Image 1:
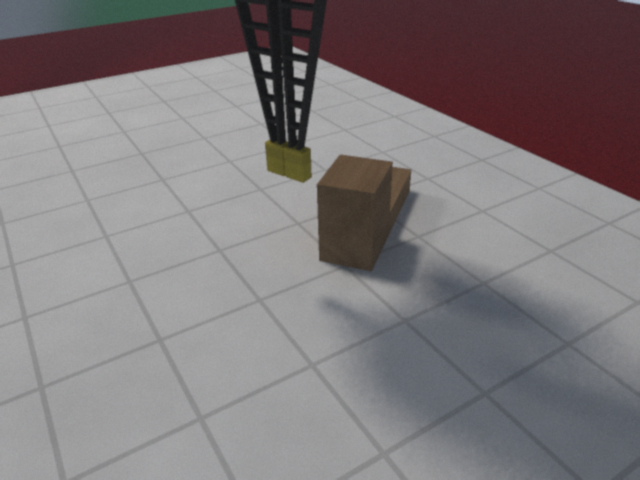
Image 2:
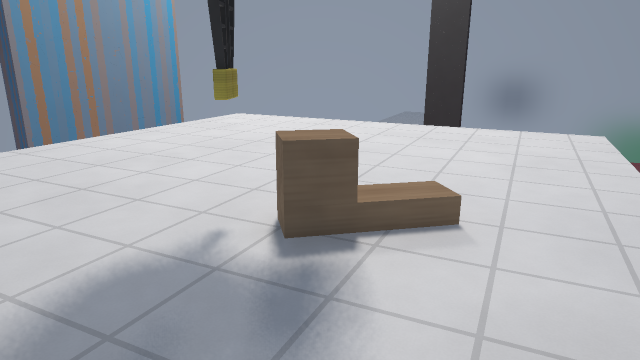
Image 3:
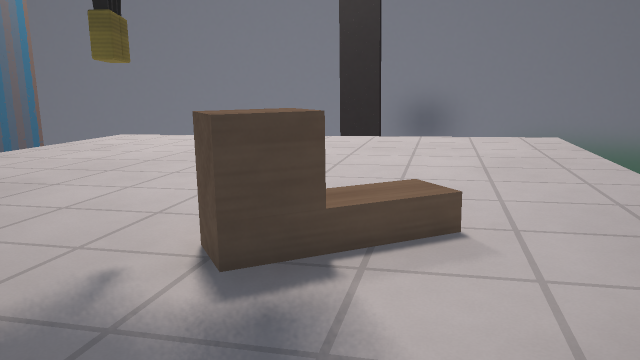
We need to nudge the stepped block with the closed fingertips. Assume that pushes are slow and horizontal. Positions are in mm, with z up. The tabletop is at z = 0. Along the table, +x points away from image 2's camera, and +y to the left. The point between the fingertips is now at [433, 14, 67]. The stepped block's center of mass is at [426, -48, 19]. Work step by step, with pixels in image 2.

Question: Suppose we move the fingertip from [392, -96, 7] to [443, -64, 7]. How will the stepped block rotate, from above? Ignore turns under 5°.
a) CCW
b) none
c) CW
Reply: Center of mass: [344, 189]
Path: [449, 235] to [369, 201]
Looking along the push, its line passes 22 mm right of the center of mass.
Pushing on the right turns it counterclockwise.
Answer: a
